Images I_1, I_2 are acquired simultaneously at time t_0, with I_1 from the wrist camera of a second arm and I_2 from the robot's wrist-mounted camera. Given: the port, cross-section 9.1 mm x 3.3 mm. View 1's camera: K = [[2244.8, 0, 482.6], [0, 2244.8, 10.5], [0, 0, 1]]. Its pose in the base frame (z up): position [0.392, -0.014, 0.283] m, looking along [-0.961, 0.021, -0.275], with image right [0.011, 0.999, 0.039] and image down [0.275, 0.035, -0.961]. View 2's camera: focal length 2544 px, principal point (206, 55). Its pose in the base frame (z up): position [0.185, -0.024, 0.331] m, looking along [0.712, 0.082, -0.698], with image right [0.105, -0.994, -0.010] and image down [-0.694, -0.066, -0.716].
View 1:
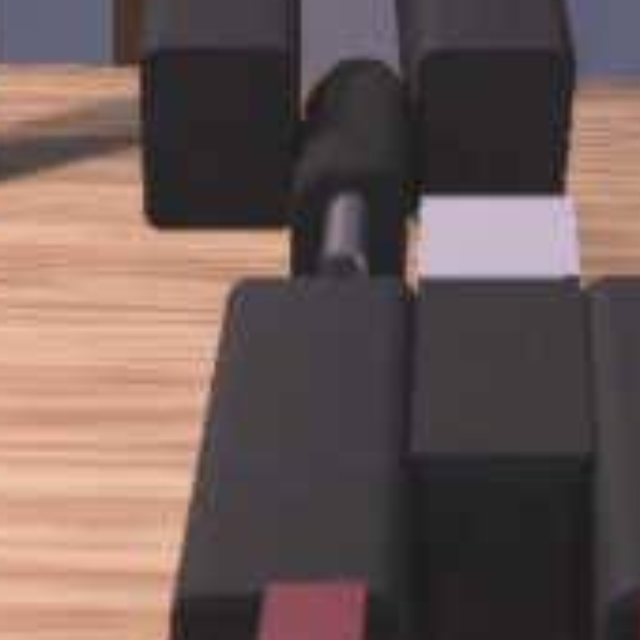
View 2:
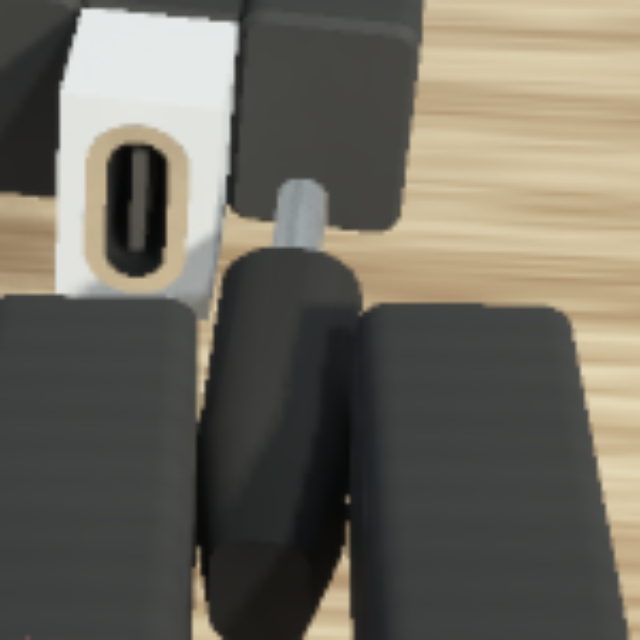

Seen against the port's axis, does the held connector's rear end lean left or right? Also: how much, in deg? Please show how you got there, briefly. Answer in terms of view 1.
Tip at (342, 314)
20 mm back along its center line: (358, 143)
If it were straight, that would be at (358, 143)
The difference has a component of 0.0 px left
At about 15.47 px/mm, that's 0.0 / 15.47 = 0.0 mm
Its rear end leans asin(0.0 / 20) = 0° that way
=> 0°
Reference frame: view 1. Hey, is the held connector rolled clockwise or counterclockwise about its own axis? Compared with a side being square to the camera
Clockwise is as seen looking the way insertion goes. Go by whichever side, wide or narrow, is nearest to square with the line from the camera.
clockwise
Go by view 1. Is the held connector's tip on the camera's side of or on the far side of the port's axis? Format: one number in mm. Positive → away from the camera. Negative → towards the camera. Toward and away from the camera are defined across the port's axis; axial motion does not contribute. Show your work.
View 1: tip at (342, 314), port at (497, 306)
View 2: tip at (301, 238), port at (136, 210)
Let g be the gap along the axis, d the offset away from view 1's camera, and s the offset to the right in view 1
s ≈ -8.8 mm
In view 1 it looks -0.3 mm out along the axis: 0.55 g - 0.84 d - 0.05 s = -0.3
In view 2 it looks -0.3 mm out along the axis: 0.63 g + 0.77 d + 0.13 s = -0.3
Solving: g = 0.1 mm, d = 1.0 mm
=> +1.0
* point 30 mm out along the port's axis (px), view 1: (493, 65)
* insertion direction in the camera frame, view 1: [0.00, 0.43, -0.90]
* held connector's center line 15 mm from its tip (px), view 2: (278, 433)
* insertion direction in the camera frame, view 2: [0.11, -0.56, 0.82]
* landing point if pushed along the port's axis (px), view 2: (301, 236)
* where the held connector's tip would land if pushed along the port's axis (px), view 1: (341, 315)
